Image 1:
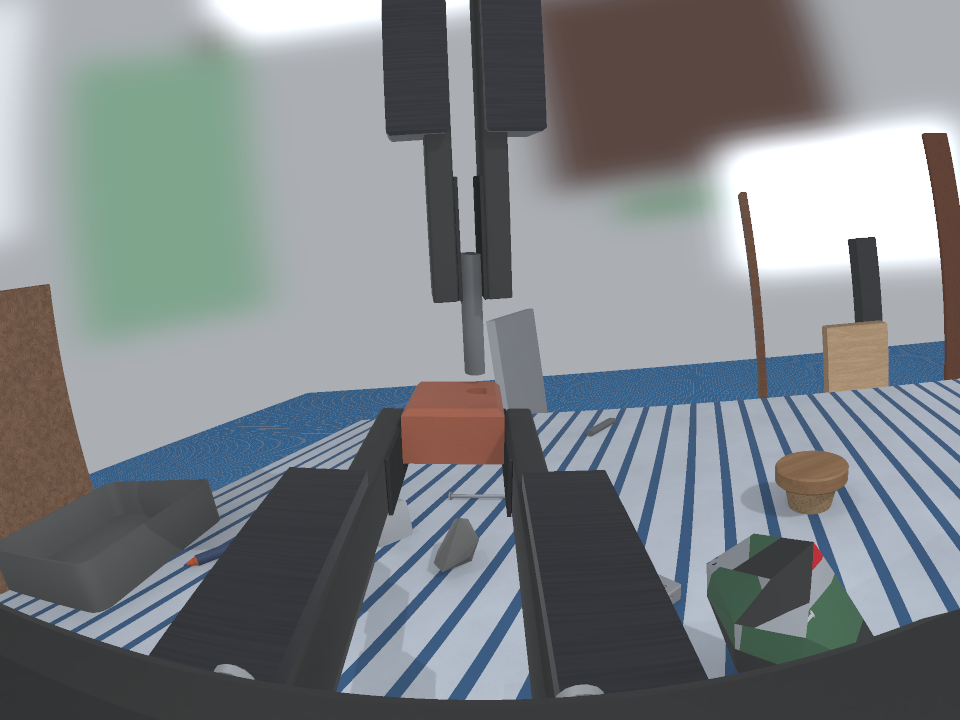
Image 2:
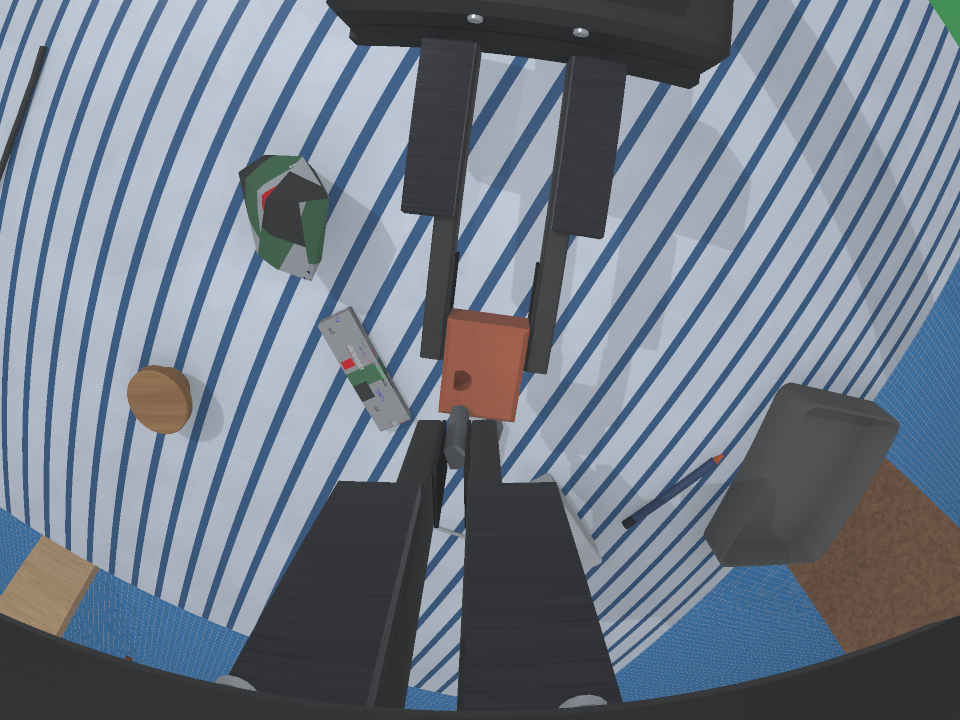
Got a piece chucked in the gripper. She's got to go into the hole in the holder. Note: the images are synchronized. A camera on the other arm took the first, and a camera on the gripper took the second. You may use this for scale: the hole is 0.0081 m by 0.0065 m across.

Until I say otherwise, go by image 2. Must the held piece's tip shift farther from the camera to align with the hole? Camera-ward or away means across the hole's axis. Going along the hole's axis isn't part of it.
No
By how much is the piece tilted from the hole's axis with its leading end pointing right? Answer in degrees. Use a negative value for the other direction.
-1
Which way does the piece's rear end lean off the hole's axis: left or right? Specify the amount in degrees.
Right, 1°
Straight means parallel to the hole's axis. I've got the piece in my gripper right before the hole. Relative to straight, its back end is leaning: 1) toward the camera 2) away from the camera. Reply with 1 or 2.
1
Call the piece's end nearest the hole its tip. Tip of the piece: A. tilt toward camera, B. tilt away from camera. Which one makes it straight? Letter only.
A
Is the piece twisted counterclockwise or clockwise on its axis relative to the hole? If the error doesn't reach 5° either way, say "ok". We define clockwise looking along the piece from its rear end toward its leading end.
Counterclockwise
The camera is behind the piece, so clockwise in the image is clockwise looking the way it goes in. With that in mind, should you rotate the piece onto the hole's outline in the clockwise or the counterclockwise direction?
Rotate it in the clockwise direction.
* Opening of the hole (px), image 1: [478, 390]
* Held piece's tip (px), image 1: [475, 371]
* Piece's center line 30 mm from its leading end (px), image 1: [471, 283]
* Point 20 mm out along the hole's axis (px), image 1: [478, 328]
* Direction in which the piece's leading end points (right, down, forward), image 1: [0.04, 0.94, 0.34]
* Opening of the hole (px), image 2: [460, 380]
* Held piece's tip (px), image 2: [459, 414]
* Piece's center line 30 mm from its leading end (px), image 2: [455, 445]
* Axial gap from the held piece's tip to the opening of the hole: 3.8 mm
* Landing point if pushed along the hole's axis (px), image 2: [460, 410]
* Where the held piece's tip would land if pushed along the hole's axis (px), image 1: [475, 382]
